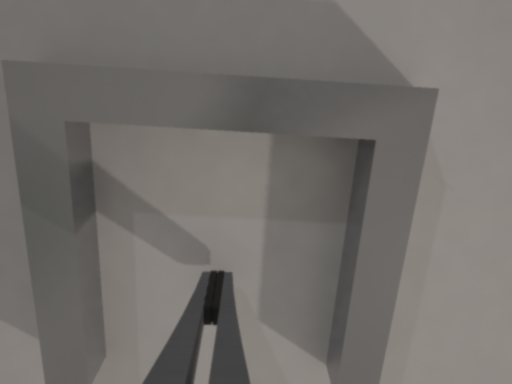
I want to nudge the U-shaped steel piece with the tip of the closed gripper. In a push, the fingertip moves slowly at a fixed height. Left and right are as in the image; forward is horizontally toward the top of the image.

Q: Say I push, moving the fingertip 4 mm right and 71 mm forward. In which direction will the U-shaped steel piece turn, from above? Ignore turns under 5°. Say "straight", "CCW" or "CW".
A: straight
